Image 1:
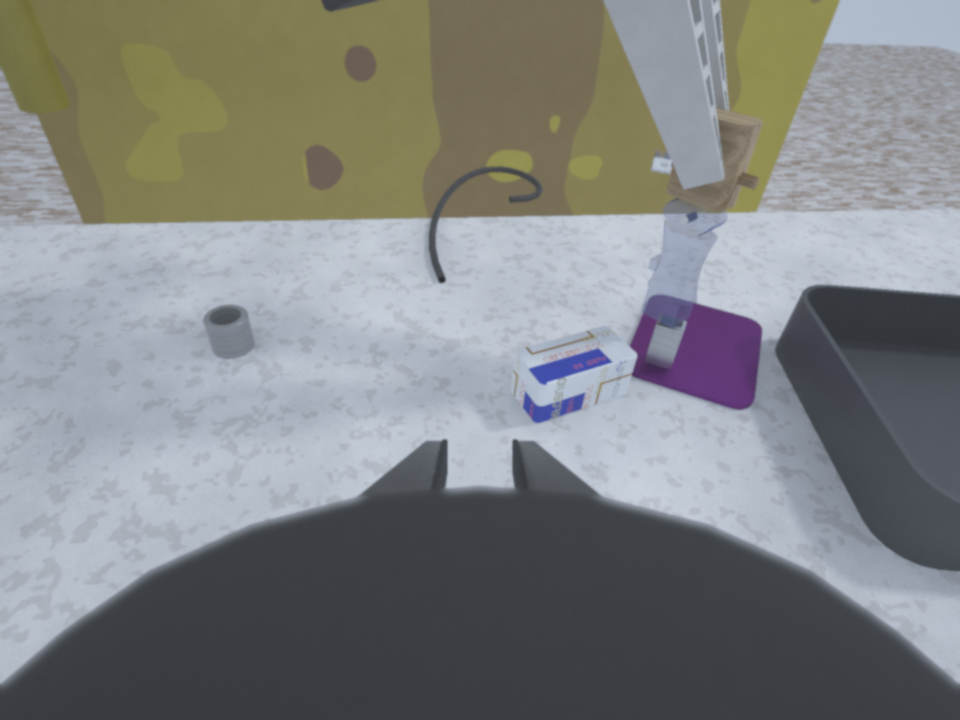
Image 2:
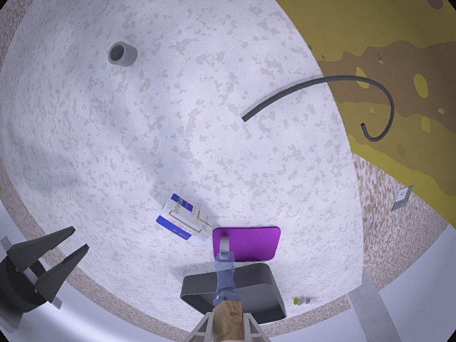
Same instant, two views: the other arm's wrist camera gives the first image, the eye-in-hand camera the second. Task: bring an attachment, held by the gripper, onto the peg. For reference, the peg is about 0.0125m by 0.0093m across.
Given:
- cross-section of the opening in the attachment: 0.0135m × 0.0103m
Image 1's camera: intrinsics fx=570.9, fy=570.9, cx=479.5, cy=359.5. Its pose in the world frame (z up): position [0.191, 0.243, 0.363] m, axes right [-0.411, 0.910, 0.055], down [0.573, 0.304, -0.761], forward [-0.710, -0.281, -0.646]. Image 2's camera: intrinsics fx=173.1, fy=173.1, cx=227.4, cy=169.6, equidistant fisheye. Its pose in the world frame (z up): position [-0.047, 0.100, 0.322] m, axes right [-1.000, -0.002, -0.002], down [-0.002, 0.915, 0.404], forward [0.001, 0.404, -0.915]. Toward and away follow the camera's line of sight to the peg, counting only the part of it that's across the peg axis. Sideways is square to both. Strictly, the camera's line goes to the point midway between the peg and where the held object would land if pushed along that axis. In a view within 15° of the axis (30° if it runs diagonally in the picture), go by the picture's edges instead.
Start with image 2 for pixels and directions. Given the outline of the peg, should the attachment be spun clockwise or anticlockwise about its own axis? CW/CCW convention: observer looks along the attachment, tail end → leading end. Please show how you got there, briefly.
Across its leading end, its midline runs from (217, 253) to (230, 257)
Matched to the peg, that would run from (217, 255) to (231, 255)
So it's rolled about 24° clockwise
So: anticlockwise
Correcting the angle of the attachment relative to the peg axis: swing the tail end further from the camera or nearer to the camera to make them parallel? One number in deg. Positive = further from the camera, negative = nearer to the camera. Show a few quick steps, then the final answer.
If it were straight, the attachment would be seen about 52° from end-on
It's seen about 51° from end-on
Its tail end leans 52 - 51 = 1° nearer to the camera, so its leading end points further from the camera
So: 1
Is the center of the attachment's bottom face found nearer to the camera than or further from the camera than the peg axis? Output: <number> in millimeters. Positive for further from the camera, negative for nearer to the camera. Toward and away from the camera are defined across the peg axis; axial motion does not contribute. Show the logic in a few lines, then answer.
Image 2: leading end at (224, 255), peg at (224, 256)
Image 1: leading end at (664, 315), peg at (672, 320)
Let g be the gap along the axis, d the offset away from image 2's camera, and s the offset to the right in image 2
s ≈ -0.2 mm
In image 2 it looks -0.9 mm out along the axis: 0.79 g + 0.61 d = -0.9
In image 1 it looks -4.0 mm across the axis (right is positive): 1.0 d + 0.02 s = -4.0
Solving: g = 1.9 mm, d = -4.0 mm
So: -4.0
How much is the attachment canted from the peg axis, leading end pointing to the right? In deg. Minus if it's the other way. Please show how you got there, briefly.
Leading end at (224, 255)
50 mm back along its center line: (226, 300)
If it were straight, that would be at (223, 300)
The difference has a component of 2.9 px to the right
At about 1.25 px/mm, that's 2.9 / 1.25 = 2.3 mm
Its tail end leans asin(2.3 / 50) = 3° that way, so its leading end points to the left
So: -3
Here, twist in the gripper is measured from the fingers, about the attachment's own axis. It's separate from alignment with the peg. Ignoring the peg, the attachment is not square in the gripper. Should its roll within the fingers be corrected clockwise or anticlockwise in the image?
Anticlockwise
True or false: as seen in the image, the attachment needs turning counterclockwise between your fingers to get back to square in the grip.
True
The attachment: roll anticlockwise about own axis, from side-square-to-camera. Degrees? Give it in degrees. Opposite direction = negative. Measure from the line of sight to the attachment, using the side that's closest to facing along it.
-25
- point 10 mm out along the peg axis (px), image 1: (678, 303)
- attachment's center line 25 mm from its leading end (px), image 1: (679, 267)
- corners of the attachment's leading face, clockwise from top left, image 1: (640, 312), (657, 302), (689, 318), (672, 328)
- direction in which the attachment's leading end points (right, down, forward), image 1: [-0.05, 0.79, 0.61]
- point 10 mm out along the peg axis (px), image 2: (224, 264)
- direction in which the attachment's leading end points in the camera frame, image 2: [-0.04, -0.38, 0.92]
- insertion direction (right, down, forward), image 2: [0.00, -0.40, 0.91]
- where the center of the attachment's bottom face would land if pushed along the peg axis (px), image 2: (224, 254)
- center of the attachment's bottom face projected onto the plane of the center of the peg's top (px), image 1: (663, 318)
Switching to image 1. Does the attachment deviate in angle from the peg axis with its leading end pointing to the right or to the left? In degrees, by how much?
right, 1 degree
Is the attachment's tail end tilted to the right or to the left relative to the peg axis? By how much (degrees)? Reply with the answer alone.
left, 1 degree
